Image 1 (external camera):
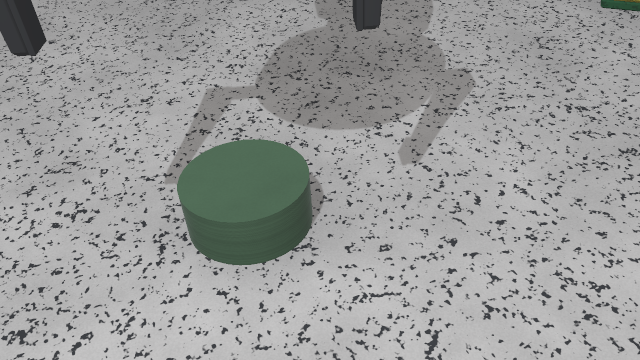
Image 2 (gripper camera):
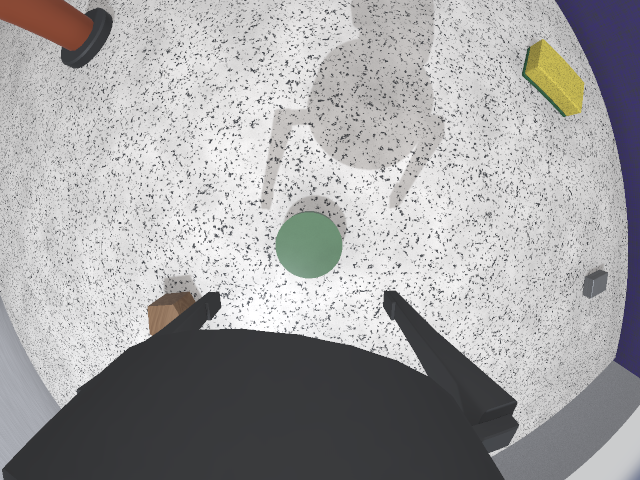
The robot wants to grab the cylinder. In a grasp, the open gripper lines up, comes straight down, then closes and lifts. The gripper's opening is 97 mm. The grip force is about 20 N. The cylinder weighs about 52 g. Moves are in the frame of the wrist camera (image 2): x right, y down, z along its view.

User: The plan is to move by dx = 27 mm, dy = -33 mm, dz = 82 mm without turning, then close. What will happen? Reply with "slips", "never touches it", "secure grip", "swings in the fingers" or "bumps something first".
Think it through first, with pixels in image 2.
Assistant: Open fingertips: [282, 243] and [391, 241]
Their height above the table: 9 mm
Way in: a finger hits the cylinder at [278, 251].
Answer: bumps something first

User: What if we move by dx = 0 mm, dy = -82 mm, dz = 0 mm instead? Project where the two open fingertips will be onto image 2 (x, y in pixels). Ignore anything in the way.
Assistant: [221, 163] and [382, 159]

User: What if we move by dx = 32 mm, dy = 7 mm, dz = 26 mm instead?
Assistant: [278, 303] and [417, 298]

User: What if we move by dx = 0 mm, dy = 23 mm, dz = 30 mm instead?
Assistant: [237, 321] and [372, 320]

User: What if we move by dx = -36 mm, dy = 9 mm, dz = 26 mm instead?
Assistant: [188, 301] and [321, 304]

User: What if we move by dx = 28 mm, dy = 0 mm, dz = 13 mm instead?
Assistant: [270, 296] and [420, 292]

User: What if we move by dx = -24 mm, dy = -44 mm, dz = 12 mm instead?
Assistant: [192, 227] and [341, 224]

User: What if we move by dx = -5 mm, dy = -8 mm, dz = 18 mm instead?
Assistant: [222, 282] and [369, 281]

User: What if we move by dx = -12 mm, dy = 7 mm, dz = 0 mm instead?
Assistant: [204, 309] and [363, 310]
